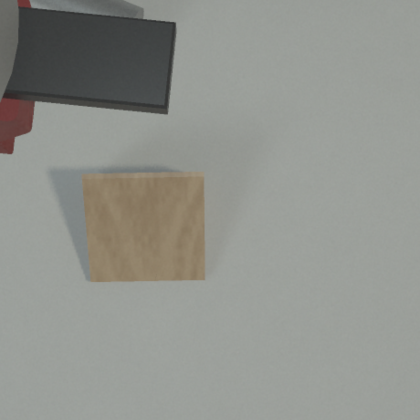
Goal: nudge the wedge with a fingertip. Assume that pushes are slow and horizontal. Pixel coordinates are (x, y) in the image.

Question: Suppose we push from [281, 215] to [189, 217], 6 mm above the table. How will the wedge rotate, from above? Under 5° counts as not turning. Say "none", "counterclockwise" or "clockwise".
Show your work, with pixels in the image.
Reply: In the image, it goes mostly left.
The center of mass is at [146, 215].
The push's line passes through the center of mass.
Pushing left, through the center of mass, slides it with almost no turn.
Answer: none
